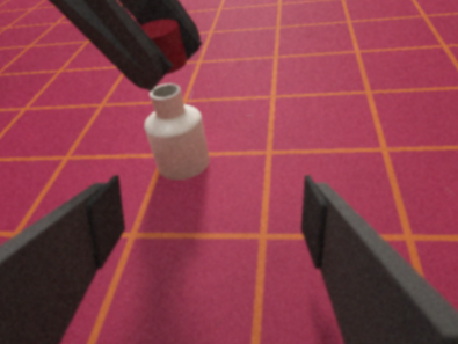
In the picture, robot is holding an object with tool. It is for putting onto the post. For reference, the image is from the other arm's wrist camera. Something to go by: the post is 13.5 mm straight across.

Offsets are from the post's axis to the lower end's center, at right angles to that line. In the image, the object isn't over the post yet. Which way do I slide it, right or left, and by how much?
Left, 3 mm
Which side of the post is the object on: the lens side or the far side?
the far side
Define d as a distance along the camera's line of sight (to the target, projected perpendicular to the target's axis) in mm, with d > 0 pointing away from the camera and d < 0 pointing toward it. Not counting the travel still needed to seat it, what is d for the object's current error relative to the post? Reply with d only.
4
